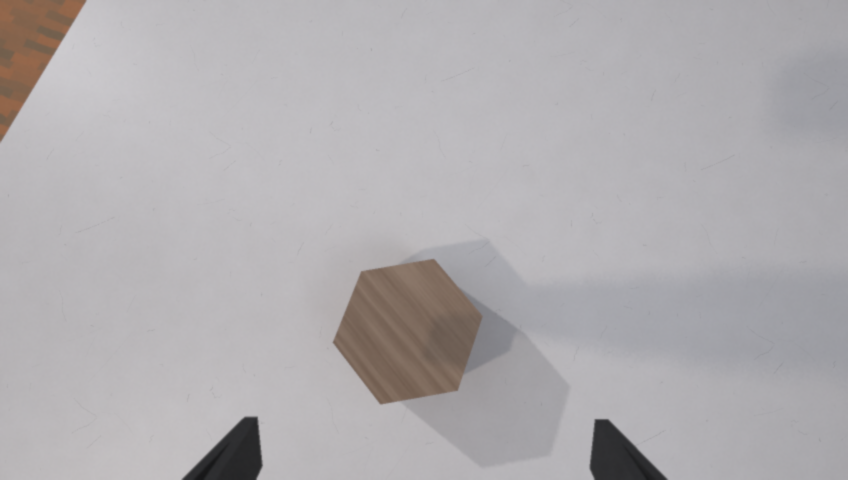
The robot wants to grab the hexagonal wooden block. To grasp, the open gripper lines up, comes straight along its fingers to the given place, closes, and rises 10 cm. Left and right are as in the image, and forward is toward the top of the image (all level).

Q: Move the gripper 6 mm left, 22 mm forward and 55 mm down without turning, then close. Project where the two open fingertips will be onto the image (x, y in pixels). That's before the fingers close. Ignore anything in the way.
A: [298, 351] and [523, 352]

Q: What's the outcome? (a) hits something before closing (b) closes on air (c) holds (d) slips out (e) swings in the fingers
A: b

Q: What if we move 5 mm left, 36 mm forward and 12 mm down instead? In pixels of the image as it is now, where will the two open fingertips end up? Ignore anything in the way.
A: [267, 316] and [555, 317]

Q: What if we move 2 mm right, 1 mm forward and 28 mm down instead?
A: [294, 418] and [566, 420]

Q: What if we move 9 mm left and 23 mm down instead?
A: [258, 424] and [539, 426]

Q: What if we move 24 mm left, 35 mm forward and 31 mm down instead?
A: [233, 319] and [488, 320]

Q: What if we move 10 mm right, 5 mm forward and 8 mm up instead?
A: [286, 427] and [636, 430]

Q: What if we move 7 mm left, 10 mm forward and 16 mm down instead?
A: [259, 397] and [550, 399]
